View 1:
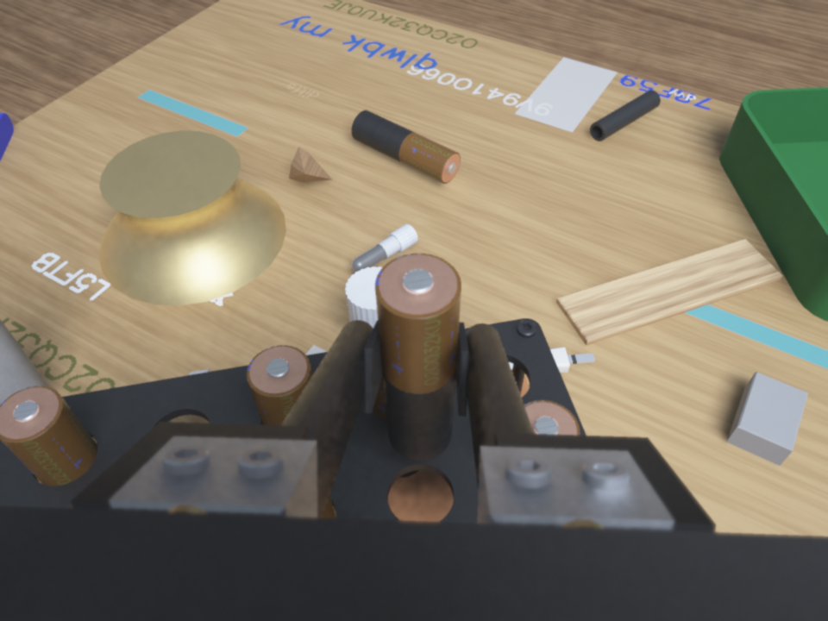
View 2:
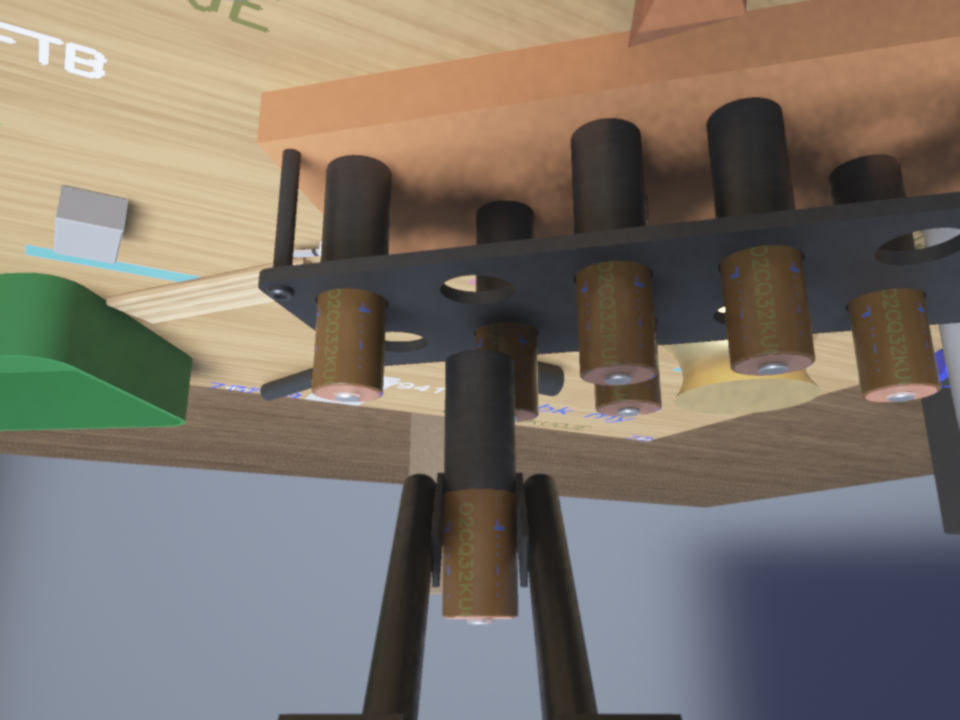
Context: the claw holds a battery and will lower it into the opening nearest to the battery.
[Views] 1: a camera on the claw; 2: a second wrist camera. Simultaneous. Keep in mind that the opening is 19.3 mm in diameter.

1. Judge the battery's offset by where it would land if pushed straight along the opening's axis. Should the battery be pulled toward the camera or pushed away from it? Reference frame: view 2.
pulled

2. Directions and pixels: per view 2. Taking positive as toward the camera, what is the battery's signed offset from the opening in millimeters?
-12.0 mm

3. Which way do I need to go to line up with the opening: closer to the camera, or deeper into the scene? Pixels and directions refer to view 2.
Closer to the camera.

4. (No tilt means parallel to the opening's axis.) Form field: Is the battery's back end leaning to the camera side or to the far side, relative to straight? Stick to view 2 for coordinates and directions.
The back end leans 2° to the camera side.

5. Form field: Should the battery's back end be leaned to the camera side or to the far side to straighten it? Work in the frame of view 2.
The back end should be leaned 2° to the far side.
